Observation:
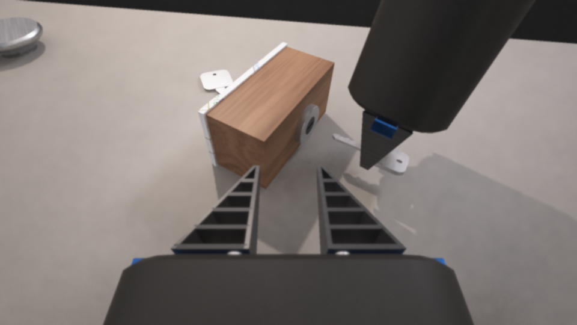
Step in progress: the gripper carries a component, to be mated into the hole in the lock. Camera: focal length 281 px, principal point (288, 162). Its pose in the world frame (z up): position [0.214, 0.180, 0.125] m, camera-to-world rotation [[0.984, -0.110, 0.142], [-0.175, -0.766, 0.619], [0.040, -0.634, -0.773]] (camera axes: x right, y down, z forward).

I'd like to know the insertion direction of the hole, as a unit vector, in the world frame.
[-0.76, 0.65, 0.00]
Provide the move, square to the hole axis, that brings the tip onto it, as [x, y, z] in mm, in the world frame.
[0.0, 0.0, 0.1]
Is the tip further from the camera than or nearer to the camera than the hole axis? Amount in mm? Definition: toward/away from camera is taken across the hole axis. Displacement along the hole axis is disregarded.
Unclear from this view: probably between 5.0 mm nearer and 7.0 mm further. A closer look or another angle would help.
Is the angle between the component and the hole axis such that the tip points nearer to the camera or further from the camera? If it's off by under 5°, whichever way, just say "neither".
neither
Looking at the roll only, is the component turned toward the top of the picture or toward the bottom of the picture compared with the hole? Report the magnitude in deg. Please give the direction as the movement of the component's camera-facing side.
Unclear from this view: somewhere between 38.0° up and 2.0° down. A closer look or another angle would help.
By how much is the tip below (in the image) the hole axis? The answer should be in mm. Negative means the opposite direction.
0.1
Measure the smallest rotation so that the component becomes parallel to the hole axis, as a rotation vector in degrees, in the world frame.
[0, 0, 0]
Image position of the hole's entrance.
(310, 125)
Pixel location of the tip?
(332, 135)
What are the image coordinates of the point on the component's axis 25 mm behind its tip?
(365, 149)
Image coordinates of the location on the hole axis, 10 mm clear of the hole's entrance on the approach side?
(322, 130)
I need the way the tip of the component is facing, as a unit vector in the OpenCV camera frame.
[-0.86, -0.41, 0.29]
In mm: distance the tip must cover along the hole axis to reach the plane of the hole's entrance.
18.5 mm
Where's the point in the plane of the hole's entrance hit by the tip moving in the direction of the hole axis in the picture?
(310, 125)
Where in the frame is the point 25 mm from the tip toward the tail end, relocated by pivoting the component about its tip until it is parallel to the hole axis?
(365, 149)
